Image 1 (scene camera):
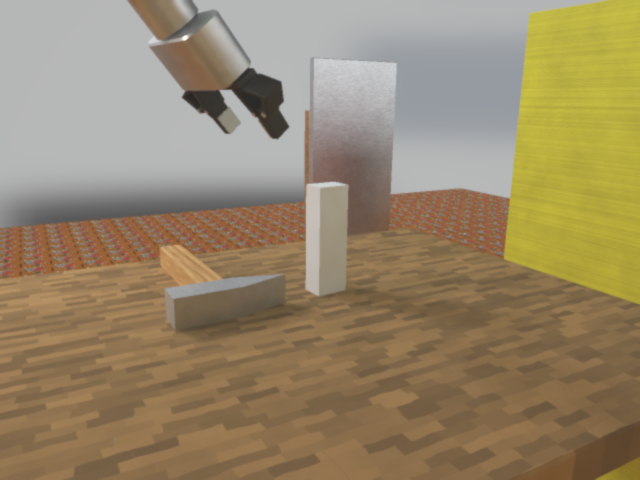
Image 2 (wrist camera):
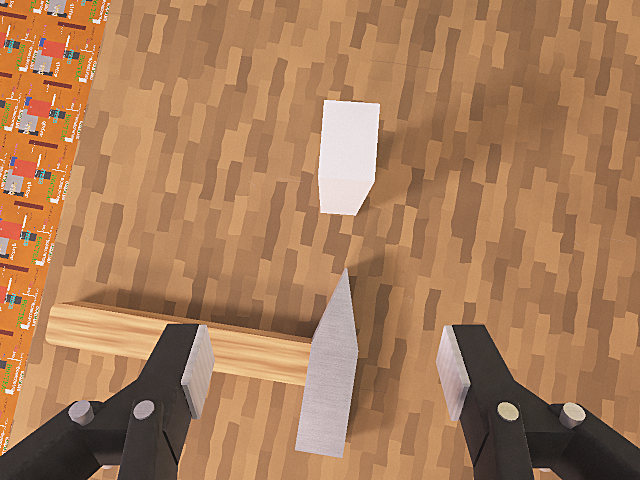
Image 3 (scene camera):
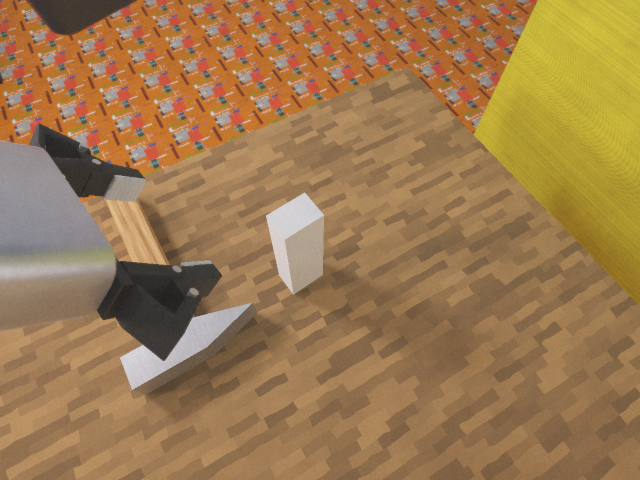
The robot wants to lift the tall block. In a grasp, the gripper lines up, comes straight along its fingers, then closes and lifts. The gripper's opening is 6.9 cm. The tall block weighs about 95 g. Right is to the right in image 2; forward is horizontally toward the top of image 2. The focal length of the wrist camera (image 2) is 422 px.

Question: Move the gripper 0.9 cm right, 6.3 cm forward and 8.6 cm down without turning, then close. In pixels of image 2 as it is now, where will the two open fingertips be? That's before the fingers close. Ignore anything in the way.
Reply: [276, 190] and [410, 190]

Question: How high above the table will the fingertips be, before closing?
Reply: 8.7 cm

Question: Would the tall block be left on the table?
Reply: No

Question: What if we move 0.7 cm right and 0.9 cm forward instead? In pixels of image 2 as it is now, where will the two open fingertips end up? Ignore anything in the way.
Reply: [235, 311] and [462, 312]

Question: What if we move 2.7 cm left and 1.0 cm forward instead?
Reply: [122, 309] and [348, 310]
